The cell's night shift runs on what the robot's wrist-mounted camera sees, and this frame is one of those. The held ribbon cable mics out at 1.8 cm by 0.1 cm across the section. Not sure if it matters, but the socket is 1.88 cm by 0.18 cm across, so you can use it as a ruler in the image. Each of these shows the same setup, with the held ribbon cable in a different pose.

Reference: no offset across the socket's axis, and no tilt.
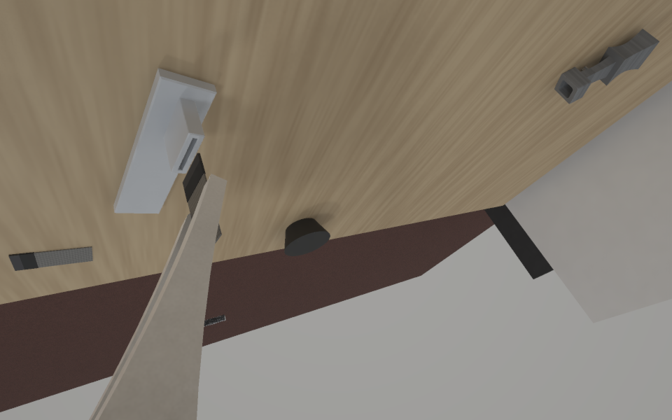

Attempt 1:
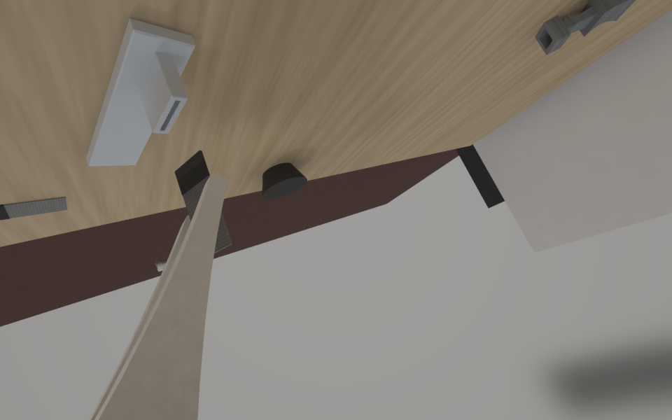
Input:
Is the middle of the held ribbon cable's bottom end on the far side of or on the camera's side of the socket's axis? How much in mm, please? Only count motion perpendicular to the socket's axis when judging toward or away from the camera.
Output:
0 mm
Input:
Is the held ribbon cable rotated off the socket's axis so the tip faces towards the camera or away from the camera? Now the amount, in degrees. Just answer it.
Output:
5° towards
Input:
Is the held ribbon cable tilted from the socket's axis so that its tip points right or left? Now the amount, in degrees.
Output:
2° right
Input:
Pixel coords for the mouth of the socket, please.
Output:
(170, 116)
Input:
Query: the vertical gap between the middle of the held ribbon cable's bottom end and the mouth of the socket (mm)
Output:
20

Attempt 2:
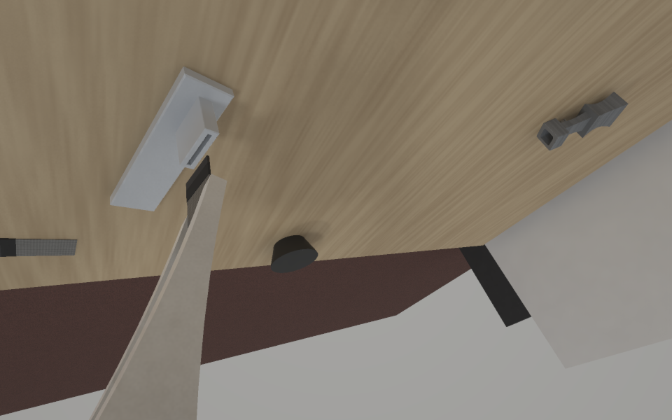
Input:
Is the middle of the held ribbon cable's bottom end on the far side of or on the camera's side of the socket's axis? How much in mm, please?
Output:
1 mm to the far side
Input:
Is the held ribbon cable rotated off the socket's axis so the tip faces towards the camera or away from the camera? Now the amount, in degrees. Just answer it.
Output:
3° away
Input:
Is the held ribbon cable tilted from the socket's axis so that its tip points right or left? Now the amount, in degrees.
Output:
4° right
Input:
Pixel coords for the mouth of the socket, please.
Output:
(199, 150)
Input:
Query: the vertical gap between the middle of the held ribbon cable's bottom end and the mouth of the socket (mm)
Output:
10

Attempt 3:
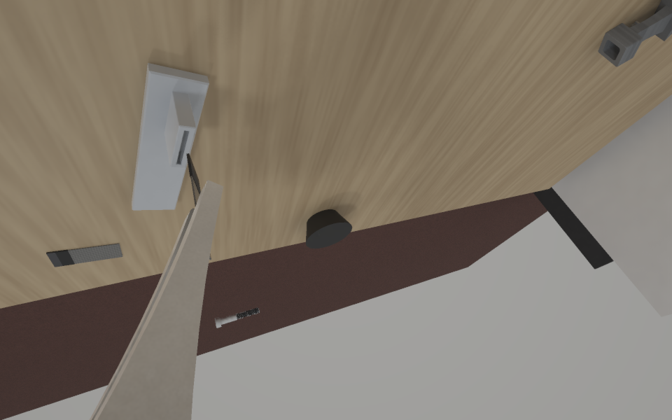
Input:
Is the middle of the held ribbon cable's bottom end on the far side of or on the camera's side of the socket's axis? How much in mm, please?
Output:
1 mm to the far side
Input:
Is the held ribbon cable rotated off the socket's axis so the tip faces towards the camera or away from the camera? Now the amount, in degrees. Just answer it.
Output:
5° towards
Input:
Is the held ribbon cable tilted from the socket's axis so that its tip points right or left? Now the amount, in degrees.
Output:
2° right
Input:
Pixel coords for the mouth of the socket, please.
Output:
(182, 148)
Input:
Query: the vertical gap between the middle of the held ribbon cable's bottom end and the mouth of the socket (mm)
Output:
10

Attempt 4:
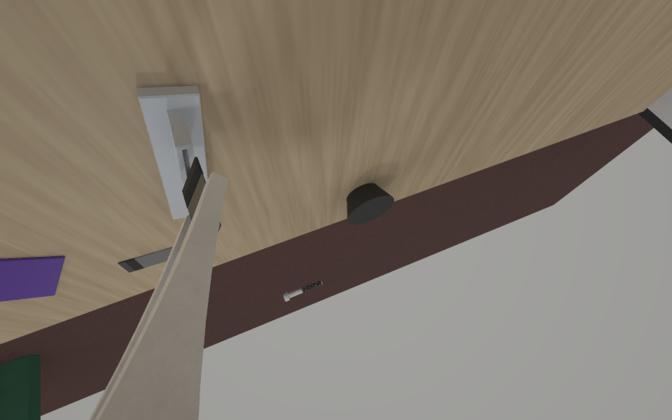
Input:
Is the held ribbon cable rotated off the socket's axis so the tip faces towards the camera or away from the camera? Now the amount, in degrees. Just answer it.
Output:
10° away
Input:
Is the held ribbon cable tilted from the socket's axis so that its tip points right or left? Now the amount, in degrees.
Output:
2° left
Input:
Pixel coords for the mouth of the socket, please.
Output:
(187, 166)
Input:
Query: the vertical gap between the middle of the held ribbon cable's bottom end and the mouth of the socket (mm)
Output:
4

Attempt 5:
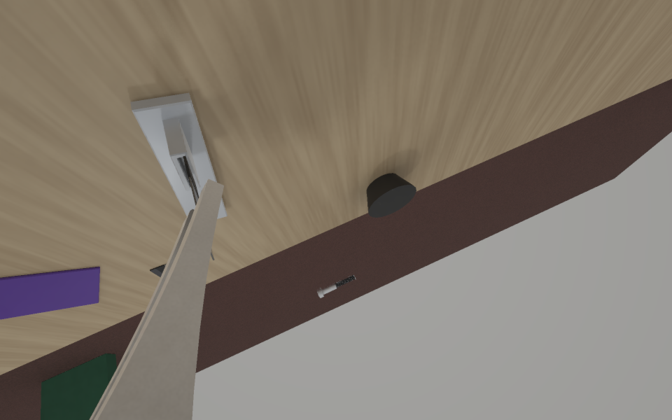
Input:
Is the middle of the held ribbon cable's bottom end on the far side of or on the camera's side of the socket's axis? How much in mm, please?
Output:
5 mm to the camera's side
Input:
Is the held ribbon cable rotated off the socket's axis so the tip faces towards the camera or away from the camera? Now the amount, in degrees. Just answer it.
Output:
2° towards
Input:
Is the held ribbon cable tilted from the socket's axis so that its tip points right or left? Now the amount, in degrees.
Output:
0°
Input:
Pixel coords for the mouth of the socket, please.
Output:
(186, 173)
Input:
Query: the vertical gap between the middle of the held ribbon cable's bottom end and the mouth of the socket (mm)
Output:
3

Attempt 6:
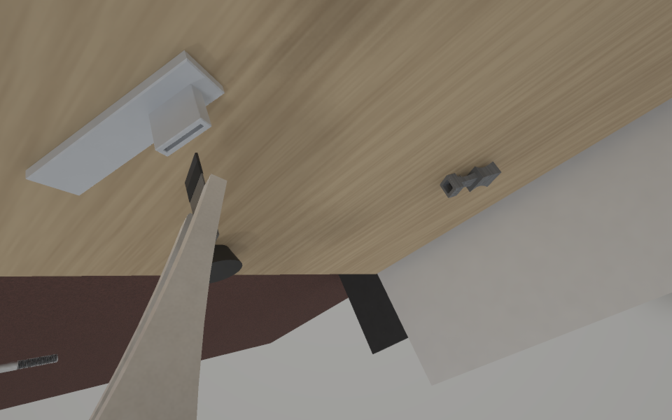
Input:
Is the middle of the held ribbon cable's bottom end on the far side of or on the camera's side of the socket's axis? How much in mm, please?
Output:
6 mm to the far side
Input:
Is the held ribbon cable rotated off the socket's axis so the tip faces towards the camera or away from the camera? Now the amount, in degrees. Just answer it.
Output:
0°
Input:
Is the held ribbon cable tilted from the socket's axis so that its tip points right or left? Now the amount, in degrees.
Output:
0°
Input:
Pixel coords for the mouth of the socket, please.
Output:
(183, 138)
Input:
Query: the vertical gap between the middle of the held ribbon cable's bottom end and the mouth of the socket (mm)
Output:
11

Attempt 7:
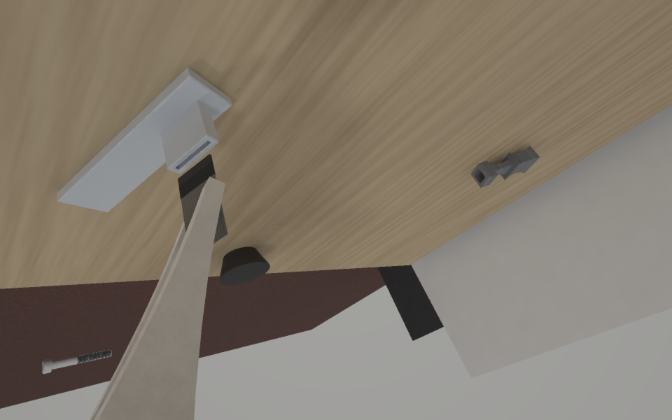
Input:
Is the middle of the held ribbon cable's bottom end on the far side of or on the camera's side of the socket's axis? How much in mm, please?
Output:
2 mm to the far side
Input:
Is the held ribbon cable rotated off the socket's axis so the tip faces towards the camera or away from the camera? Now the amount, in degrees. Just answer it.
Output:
1° away
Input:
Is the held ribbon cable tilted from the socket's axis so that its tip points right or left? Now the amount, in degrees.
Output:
3° right
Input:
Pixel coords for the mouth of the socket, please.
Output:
(193, 155)
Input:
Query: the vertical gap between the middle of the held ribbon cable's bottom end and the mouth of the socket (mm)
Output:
4
